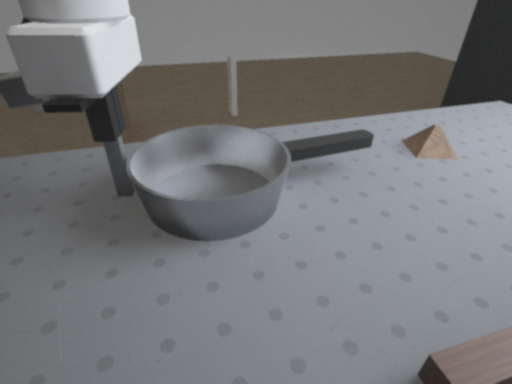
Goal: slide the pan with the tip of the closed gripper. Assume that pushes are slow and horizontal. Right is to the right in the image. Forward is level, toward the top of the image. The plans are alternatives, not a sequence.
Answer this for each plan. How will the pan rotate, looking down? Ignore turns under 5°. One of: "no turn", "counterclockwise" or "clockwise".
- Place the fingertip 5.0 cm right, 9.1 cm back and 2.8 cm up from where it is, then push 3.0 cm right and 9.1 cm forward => clockwise
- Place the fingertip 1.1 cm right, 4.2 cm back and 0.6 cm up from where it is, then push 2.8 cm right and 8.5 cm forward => clockwise
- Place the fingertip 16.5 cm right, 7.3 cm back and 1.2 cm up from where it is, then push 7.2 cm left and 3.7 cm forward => clockwise
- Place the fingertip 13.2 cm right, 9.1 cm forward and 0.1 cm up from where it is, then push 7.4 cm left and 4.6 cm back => counterclockwise
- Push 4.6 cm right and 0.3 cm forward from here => no turn
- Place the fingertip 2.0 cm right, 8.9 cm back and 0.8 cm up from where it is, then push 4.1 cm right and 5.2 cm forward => no turn
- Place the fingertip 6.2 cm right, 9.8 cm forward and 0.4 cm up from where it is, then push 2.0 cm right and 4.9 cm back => no turn
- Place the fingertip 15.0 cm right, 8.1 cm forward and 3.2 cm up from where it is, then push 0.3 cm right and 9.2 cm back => clockwise
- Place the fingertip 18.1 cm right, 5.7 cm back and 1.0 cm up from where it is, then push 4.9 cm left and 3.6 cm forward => no turn
